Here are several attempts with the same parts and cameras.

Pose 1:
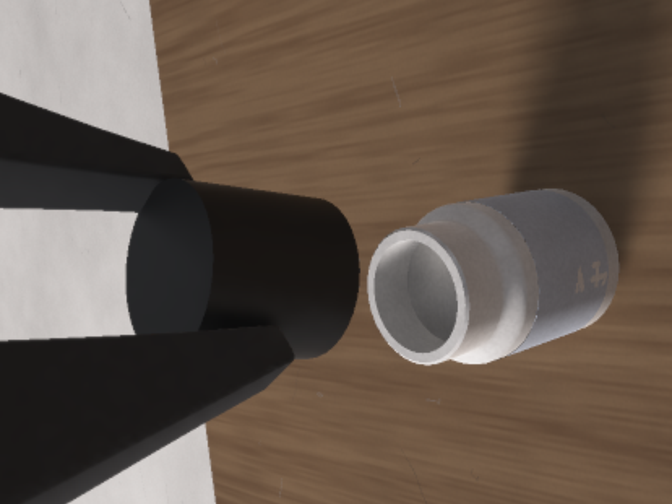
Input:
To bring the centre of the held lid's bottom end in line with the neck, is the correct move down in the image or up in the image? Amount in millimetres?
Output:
Down, 7.4 mm
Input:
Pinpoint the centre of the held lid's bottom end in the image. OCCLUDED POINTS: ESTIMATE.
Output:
[309, 277]

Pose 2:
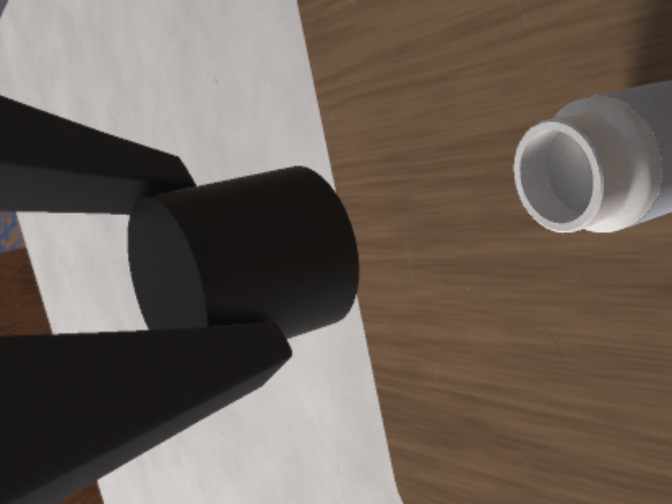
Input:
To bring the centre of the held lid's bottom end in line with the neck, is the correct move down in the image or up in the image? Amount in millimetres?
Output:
0.0 mm
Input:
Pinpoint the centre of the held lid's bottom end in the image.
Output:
[311, 245]

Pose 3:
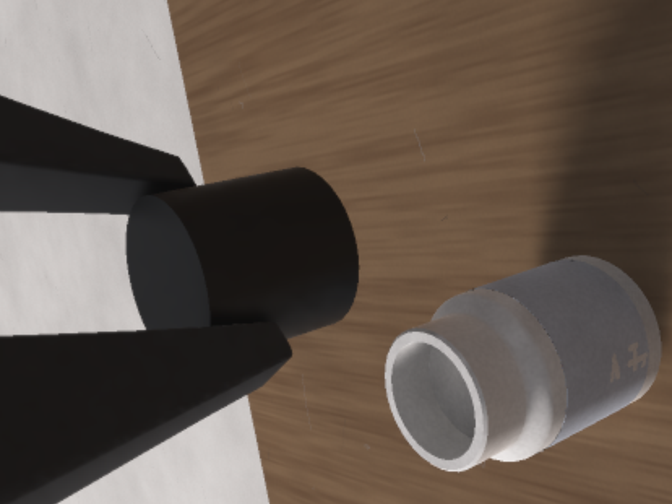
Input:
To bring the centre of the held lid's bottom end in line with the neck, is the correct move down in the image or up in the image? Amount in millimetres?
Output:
Down, 31.3 mm
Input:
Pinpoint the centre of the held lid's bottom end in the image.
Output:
[310, 246]

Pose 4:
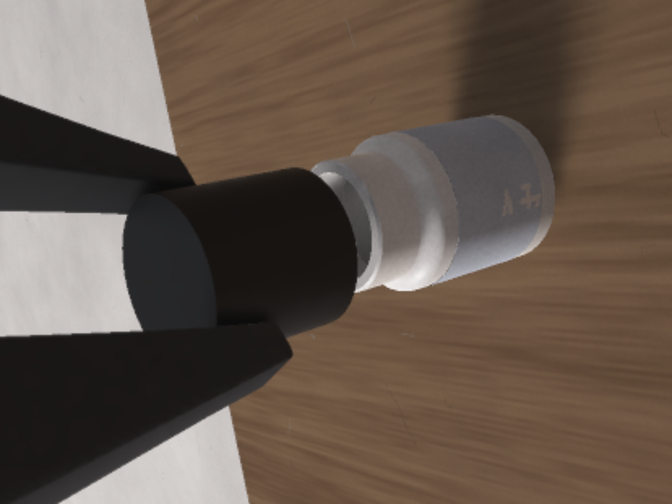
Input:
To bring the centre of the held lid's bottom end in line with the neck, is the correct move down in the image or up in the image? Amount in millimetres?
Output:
Up, 1.9 mm
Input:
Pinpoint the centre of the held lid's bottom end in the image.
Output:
[305, 246]

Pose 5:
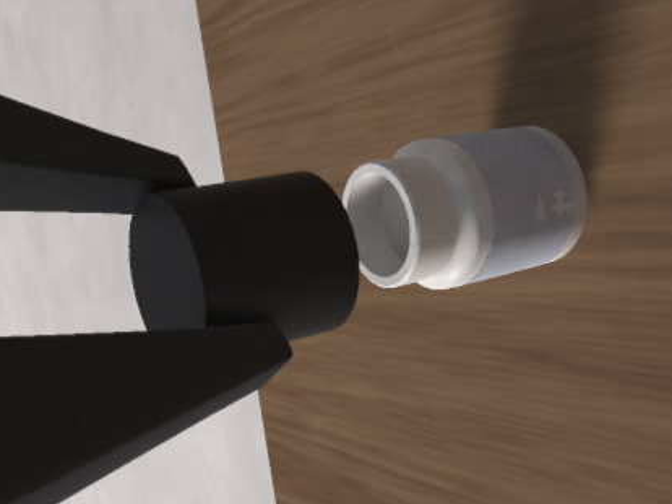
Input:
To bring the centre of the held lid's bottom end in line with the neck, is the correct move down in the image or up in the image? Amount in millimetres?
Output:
Up, 2.4 mm
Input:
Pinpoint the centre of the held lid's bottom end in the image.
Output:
[312, 251]
